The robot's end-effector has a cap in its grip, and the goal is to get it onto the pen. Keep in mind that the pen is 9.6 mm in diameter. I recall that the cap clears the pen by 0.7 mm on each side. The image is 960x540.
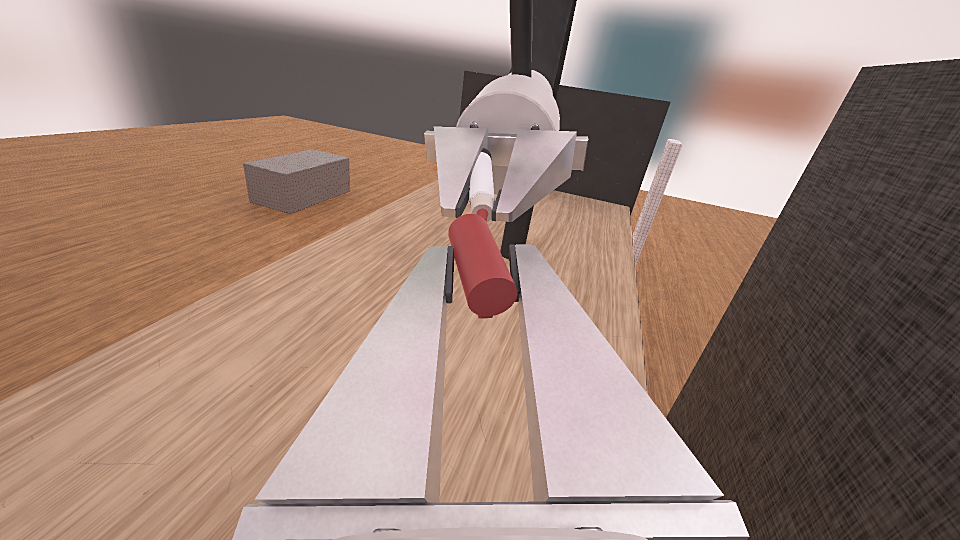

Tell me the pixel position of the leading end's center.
(468, 231)

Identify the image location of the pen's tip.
(482, 221)

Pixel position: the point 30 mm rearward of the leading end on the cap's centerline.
(487, 284)

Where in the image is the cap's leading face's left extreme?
(448, 233)

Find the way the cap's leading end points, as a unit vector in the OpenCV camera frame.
[-0.21, -0.60, 0.77]

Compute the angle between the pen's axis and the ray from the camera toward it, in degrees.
30 degrees

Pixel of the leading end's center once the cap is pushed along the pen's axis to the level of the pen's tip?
(468, 215)

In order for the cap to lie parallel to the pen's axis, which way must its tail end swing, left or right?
Left

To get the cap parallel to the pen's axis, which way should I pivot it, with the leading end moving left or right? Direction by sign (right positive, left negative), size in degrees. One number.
12

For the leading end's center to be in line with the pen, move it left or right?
Right

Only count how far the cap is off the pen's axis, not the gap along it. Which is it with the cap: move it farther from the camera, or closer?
Move it farther from the camera, 3 mm.

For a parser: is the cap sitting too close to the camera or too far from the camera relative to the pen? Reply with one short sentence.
It is too close to the camera.

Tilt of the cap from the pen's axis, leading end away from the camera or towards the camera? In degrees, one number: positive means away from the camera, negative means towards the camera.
-1
